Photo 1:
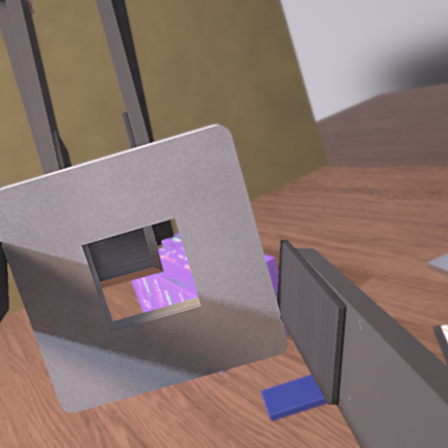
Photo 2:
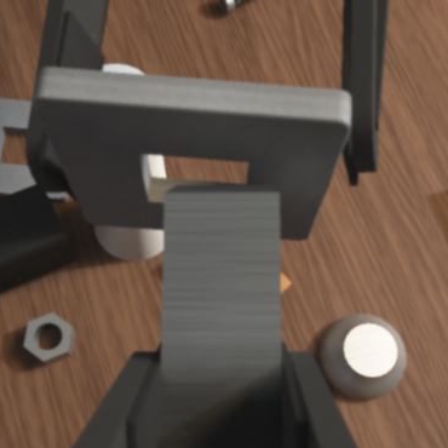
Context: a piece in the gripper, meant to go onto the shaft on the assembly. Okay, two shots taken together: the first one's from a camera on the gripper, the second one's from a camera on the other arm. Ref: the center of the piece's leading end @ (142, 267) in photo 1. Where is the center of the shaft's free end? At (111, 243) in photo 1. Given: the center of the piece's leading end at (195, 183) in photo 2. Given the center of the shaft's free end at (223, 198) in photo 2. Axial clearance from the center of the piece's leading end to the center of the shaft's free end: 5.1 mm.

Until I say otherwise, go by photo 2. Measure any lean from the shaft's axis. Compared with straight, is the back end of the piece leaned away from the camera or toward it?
Away from the camera
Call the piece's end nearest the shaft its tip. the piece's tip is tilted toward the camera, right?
yes
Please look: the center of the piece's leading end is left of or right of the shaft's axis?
left
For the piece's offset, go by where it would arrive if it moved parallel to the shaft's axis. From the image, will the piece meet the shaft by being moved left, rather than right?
No
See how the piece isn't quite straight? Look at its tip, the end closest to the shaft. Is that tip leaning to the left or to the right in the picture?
Left
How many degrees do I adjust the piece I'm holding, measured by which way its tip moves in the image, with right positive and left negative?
4°
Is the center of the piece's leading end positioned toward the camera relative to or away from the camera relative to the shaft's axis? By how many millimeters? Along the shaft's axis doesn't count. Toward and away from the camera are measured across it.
away, 6.6 mm
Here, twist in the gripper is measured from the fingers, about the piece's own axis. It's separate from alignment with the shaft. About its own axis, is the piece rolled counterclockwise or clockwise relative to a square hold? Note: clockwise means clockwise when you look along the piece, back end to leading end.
counterclockwise
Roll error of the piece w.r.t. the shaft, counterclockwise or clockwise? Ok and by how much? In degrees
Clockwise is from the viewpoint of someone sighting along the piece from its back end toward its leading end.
counterclockwise, 2 degrees
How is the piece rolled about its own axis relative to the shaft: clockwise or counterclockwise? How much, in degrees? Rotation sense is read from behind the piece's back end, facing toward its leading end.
counterclockwise, 2 degrees
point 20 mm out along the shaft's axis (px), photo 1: (106, 256)
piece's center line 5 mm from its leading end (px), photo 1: (142, 275)
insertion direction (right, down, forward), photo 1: [-0.05, -0.05, 1.00]
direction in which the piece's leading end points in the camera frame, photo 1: [-0.02, -0.19, 0.98]
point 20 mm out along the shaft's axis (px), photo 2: (223, 96)
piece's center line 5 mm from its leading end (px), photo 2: (197, 160)
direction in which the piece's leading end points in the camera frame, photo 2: [-0.07, 0.95, -0.30]
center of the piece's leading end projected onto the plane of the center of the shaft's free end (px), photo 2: (195, 208)
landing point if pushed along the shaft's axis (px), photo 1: (142, 264)
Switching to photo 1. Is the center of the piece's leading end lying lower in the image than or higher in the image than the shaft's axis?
lower
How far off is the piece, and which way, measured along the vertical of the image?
4.7 mm toward the bottom
